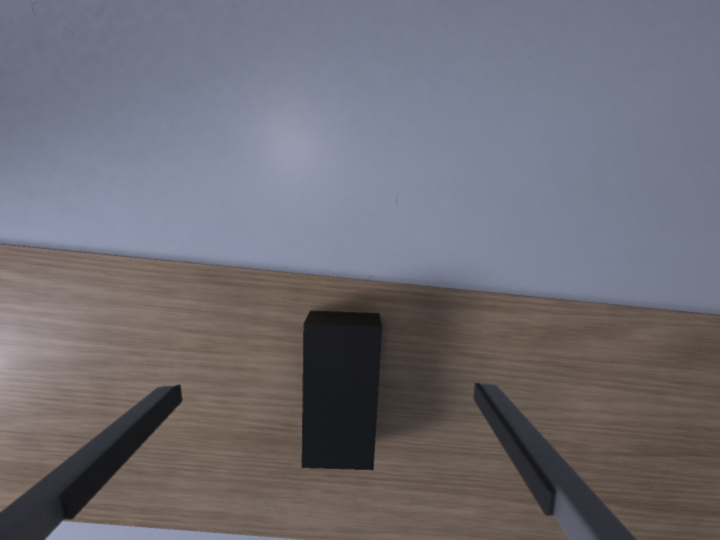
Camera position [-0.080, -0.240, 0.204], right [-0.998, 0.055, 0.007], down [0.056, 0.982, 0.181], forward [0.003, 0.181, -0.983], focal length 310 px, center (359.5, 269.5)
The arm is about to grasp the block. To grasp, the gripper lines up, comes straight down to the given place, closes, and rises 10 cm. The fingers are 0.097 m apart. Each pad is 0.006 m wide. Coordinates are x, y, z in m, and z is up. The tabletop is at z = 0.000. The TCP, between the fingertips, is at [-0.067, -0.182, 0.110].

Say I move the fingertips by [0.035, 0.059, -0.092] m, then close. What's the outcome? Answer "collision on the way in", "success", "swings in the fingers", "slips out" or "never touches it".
collision on the way in

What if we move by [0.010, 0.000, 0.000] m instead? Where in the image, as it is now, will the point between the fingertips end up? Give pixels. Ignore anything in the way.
[299, 394]

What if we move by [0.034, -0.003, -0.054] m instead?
[270, 328]

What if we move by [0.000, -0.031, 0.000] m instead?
[321, 302]

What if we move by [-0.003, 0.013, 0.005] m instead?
[339, 434]
